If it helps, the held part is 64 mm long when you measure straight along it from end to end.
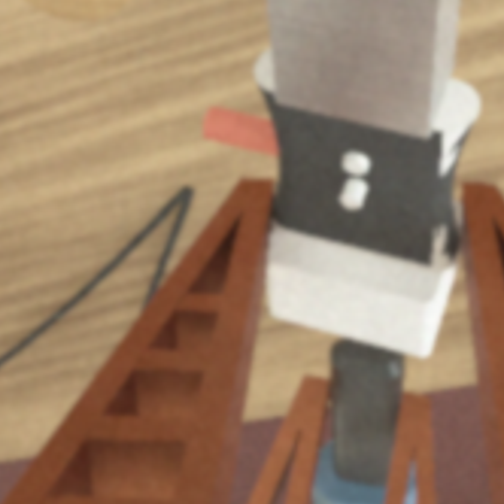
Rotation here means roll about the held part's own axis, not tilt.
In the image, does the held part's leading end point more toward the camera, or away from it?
away
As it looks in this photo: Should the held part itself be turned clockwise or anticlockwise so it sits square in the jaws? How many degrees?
anticlockwise, 16.1°
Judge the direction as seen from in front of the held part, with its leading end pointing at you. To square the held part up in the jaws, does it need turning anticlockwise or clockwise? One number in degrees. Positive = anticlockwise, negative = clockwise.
-16.1
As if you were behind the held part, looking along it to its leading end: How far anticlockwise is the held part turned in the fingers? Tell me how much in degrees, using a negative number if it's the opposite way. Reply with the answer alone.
-16.1
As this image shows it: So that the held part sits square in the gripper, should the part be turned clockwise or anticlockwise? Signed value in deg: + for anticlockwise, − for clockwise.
16.1
